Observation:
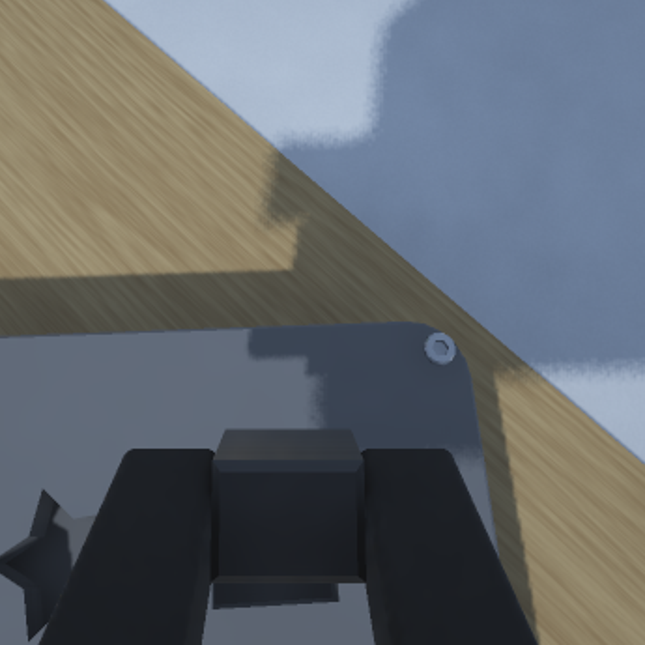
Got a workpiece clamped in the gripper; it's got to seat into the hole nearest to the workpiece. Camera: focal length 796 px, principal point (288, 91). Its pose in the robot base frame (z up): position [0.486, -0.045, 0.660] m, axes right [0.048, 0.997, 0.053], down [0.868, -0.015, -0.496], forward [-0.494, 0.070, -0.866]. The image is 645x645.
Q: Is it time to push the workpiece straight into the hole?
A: Not yet. Tilt the workpiece's tail end 3° right and 17° toward the top of the picture, pivoting on its leading end. Twist it 2° counterclockwise, as seen from its tail end. Shift the workpiece 8.1 mm toward the bottom of the picture. Then guide it straight in.
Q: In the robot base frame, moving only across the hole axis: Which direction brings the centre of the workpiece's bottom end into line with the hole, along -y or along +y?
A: -y
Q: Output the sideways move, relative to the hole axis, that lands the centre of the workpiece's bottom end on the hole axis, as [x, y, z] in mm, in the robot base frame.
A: [8.1, -0.8, 0.0]
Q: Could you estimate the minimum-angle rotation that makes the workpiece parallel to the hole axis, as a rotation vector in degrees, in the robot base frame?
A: [-4, -16, 0]
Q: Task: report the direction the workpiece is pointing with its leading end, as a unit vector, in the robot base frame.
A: [-0.28, 0.06, -0.96]
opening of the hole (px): (274, 548)
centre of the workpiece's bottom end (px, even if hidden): (288, 477)
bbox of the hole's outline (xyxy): [212, 492, 339, 609]
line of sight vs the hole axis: 2°
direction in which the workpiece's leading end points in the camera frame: [0.00, 0.23, 0.97]
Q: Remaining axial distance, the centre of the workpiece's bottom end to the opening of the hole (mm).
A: Hard to tell from nearly end-on: about 21 to 37 mm. A look from the side would help.
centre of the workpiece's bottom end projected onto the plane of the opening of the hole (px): (277, 492)
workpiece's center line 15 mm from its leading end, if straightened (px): (295, 466)
